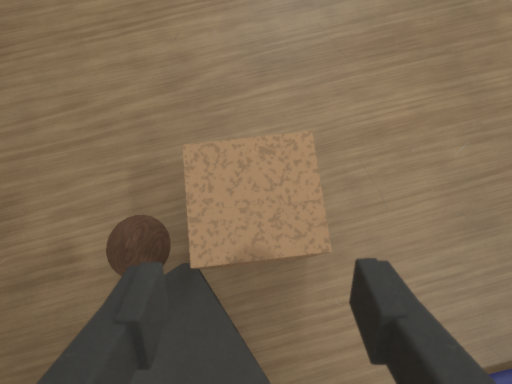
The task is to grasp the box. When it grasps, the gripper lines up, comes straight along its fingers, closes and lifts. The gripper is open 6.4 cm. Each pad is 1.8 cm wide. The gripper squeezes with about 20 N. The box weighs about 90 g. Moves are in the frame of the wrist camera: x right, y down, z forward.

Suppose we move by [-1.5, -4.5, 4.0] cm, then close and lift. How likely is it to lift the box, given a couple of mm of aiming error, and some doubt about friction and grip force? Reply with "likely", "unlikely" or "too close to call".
unlikely

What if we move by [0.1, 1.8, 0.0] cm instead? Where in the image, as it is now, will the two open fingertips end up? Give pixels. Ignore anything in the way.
[169, 336] and [354, 332]

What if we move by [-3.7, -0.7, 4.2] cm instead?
[112, 244] and [248, 241]

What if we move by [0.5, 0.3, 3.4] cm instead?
[198, 270] and [340, 267]

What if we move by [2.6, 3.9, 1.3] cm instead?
[244, 377] and [410, 374]

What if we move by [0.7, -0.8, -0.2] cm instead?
[186, 262] and [374, 259]

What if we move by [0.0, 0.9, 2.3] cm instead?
[181, 290] and [335, 287]

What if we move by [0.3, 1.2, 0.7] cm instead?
[179, 311] and [353, 308]
